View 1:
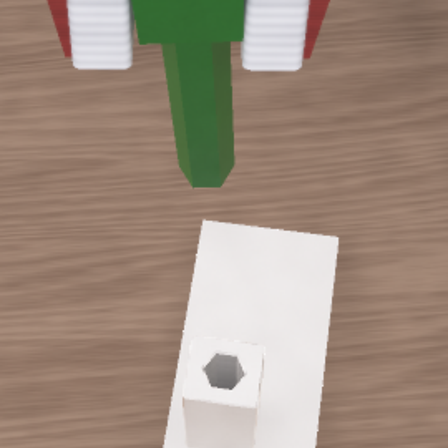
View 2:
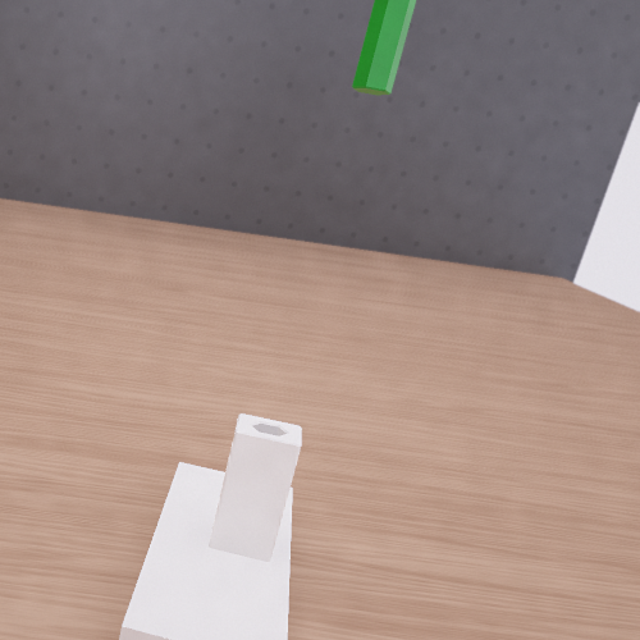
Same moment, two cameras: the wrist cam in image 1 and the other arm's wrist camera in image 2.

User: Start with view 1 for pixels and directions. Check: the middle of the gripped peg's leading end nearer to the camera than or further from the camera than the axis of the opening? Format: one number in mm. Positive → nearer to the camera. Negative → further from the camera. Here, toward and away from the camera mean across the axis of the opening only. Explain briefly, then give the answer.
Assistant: View 1: lower end at [206, 166], opening at [224, 370]
View 2: lower end at [370, 91], opening at [269, 428]
Let g be the gap along the axis, d the offset away from view 1's camera, and s the offset to the right in view 1
s ≈ -3.7 mm
In view 1 it looks 32.9 mm out along the axis: 0.38 g + 0.93 d + 0.02 s = 32.9
In view 2 it looks 81.7 mm out along the axis: 0.95 g - 0.32 d - 0.06 s = 81.7
Solving: g = 85.9 mm, d = 0.4 mm
Answer: -0.4

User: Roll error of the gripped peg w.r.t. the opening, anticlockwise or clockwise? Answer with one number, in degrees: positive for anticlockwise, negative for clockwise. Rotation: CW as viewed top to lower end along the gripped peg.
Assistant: 9

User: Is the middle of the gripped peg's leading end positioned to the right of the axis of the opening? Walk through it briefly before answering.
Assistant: Lower end at [206, 166], opening at [224, 370]
Gap along the axis ≈ 86.3 mm
Pushed straight in, it lands at [208, 367]
Its miss has a component of 16.1 px to the left
Scale that way ≈ 4.36 px/mm
Offset = 16.1 / 4.36 = 3.7 mm
Answer: No

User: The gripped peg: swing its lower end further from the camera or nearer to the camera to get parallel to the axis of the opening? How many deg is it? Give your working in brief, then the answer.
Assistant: If it were straight, the gripped peg would be seen about 32° from end-on
It's seen about 25° from end-on
Its top leans 32 - 25 = 7° nearer to the camera, so its lower end points further from the camera
Answer: 7 degrees nearer

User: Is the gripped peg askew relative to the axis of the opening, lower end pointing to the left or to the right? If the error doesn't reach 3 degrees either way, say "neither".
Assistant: neither

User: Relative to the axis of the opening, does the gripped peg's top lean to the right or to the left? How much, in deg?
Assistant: 2 degrees left

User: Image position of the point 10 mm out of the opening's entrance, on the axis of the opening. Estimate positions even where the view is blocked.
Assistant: [224, 353]

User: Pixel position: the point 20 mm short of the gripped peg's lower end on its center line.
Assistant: [201, 108]

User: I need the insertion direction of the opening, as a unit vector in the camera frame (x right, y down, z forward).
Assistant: [0.05, 0.46, 0.89]

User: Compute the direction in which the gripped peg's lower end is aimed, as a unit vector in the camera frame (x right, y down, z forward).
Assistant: [0.09, 0.34, 0.93]

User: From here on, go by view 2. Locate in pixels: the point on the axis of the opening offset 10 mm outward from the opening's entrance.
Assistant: [278, 393]

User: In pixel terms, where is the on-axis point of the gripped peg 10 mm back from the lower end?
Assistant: [383, 46]

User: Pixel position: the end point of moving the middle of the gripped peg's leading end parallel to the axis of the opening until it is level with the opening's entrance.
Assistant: [283, 431]
